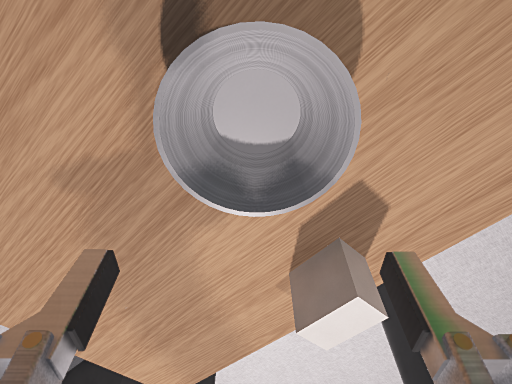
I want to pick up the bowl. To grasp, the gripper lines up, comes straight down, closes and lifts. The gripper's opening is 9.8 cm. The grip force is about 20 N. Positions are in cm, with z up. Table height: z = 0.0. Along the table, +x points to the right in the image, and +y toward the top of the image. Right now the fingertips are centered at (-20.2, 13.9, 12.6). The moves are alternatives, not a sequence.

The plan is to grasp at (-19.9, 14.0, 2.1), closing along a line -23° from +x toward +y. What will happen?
A finger hits the bowl on the way in.

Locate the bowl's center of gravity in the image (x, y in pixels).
(256, 122)

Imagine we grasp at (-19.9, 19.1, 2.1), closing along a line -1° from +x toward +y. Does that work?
No.
